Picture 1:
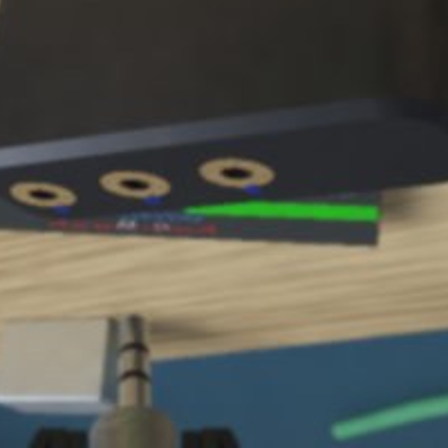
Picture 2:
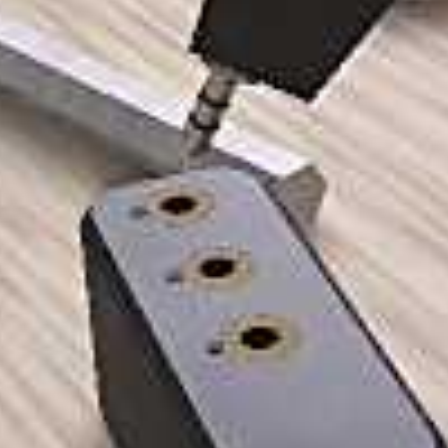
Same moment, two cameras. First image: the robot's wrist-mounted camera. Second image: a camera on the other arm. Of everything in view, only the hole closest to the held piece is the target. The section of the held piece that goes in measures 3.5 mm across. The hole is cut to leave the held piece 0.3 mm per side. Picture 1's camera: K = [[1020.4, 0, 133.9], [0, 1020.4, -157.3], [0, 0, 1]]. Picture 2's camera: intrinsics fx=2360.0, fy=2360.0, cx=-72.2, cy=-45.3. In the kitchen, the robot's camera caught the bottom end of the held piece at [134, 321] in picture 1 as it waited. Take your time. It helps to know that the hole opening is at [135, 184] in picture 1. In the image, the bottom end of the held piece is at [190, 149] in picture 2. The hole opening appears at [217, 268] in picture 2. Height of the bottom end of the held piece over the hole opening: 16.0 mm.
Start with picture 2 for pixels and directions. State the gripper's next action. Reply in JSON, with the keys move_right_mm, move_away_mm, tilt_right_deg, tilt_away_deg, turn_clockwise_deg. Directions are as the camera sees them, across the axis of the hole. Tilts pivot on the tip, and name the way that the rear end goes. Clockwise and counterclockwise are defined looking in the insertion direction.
{"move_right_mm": 1.8, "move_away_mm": 1.0, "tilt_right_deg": -23, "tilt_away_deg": 12, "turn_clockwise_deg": 0}
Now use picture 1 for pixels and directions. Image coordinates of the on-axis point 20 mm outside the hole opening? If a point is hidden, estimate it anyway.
[119, 353]
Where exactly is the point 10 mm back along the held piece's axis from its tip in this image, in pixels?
[134, 398]
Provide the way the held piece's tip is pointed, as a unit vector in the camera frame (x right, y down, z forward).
[0.00, -0.45, 0.89]
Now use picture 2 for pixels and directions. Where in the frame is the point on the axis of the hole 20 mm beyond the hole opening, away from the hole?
[204, 111]
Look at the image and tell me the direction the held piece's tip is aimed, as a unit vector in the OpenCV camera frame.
[-0.27, 0.76, 0.59]
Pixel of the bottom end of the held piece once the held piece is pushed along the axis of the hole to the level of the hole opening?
[201, 274]
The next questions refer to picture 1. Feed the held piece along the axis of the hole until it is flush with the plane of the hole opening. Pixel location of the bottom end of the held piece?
[145, 189]
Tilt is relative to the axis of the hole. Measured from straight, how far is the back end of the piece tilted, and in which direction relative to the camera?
26°, toward the camera
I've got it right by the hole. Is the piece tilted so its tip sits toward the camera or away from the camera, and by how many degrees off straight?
Tip away from the camera, 26°
